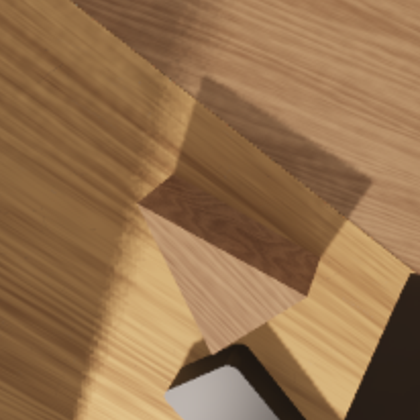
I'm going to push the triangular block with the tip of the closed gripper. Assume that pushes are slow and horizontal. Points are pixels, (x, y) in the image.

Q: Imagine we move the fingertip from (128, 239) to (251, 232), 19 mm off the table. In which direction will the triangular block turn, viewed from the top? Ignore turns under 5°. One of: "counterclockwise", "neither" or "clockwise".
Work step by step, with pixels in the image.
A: In the image, it goes mostly right.
The center of mass is at (233, 268).
The push's line passes above the center of mass.
Pushing right, above the center of mass, turns it clockwise.
Answer: clockwise
